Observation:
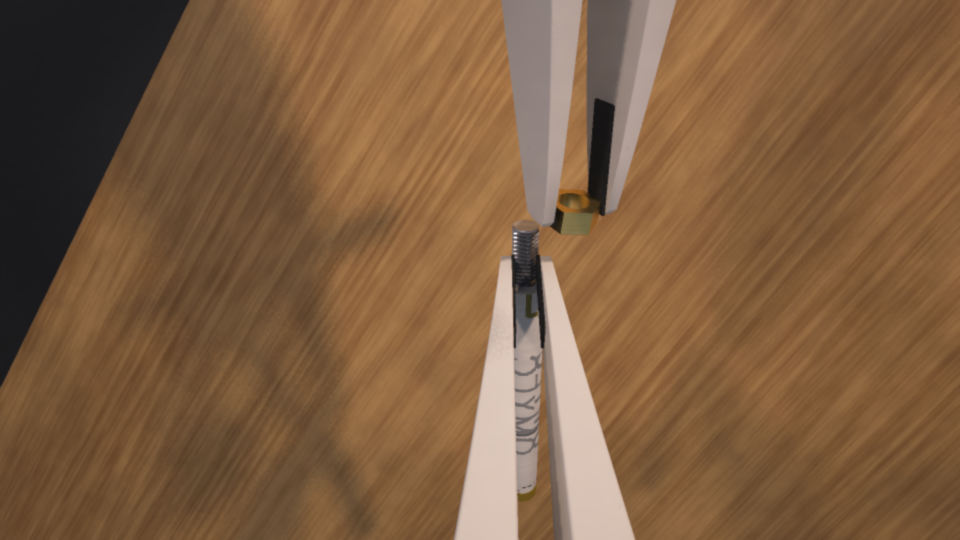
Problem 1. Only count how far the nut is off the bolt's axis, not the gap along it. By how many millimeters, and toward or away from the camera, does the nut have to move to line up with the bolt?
6 mm away from the camera.

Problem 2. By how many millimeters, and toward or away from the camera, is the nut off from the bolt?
6 mm toward the camera.

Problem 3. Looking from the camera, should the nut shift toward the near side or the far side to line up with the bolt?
Far side

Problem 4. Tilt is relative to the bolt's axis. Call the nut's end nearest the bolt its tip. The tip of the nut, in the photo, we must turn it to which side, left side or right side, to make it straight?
right

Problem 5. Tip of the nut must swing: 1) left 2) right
2

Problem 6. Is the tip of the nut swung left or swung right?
It's swung left.

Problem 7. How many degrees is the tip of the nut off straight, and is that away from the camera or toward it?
3°, away from the camera

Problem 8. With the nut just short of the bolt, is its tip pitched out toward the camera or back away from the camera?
Back away from the camera

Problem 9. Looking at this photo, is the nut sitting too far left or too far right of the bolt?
It's sitting too far right.
